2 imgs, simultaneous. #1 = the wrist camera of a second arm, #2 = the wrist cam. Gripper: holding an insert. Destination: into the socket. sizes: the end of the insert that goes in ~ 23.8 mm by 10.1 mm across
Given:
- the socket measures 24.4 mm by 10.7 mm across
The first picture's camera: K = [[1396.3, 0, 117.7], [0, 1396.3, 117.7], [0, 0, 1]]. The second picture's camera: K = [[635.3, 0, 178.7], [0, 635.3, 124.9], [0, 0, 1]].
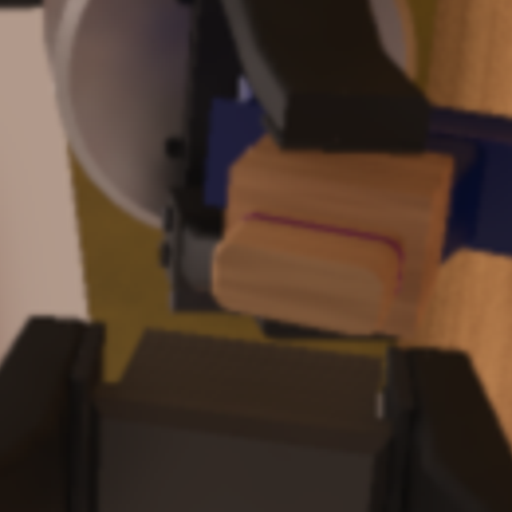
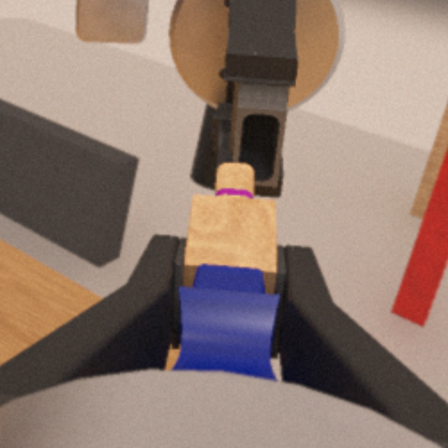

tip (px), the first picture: [295, 289]
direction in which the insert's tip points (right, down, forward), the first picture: [-0.35, 0.23, -0.91]

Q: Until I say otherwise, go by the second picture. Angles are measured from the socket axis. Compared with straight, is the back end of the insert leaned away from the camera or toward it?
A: Away from the camera

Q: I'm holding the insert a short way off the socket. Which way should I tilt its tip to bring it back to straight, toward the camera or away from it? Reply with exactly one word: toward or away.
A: away
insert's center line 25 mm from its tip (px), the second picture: [230, 261]
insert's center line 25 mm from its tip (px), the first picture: [335, 232]
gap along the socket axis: 20.3 mm
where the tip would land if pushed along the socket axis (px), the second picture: [236, 152]
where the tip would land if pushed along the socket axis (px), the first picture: [279, 351]

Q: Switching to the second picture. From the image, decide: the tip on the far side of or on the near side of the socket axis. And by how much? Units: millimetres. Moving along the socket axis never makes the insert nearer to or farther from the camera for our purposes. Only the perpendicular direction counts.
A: 1.7 mm to the far side
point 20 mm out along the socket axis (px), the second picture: [257, 187]
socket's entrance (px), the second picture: [258, 148]

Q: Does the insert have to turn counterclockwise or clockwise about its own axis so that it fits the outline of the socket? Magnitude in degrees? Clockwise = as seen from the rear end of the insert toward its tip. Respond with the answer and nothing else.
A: 1.3° clockwise
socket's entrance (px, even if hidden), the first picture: [258, 398]
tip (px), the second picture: [234, 191]

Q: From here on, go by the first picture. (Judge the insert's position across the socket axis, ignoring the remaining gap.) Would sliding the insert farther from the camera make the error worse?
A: No

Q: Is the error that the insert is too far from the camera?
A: No
